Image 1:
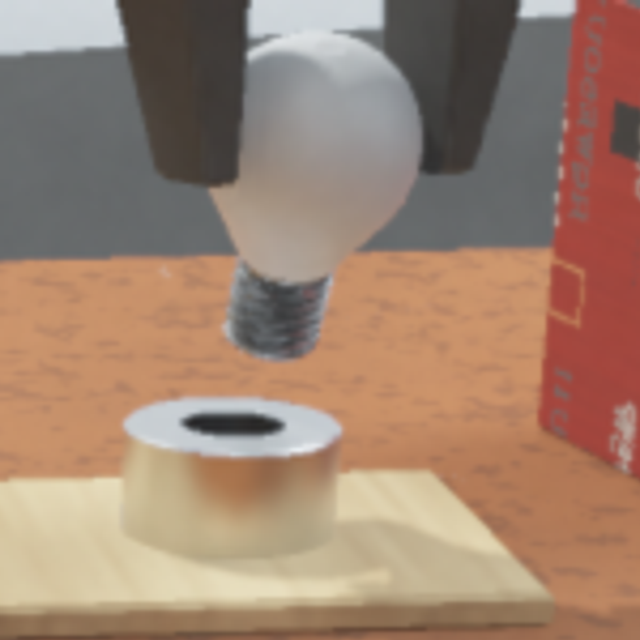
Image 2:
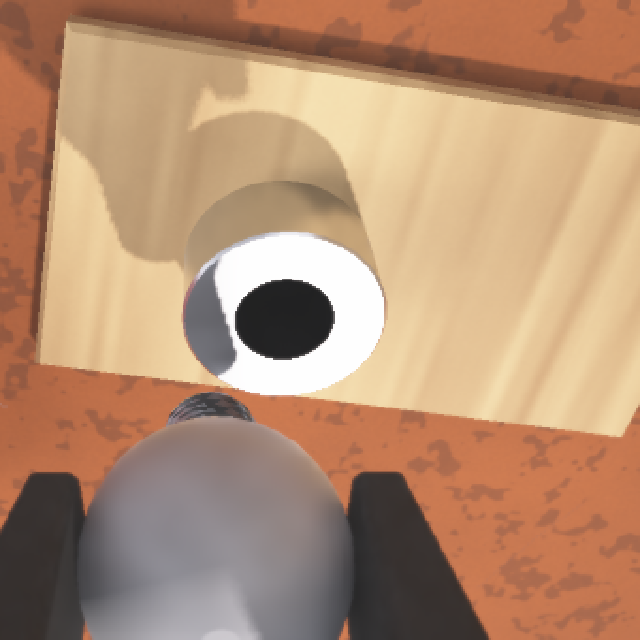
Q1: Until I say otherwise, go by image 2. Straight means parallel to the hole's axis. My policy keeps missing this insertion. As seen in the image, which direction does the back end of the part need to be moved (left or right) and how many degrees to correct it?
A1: Left, 2.5 degrees
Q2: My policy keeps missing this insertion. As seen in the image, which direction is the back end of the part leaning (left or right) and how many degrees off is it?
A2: Right, 2.5 degrees
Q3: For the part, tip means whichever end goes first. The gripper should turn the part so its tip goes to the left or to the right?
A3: So the tip goes to the right.
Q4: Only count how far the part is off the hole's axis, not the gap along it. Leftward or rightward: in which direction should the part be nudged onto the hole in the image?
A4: Rightward
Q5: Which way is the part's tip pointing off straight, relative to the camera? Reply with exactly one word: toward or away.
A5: away
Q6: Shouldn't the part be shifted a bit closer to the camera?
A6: Yes
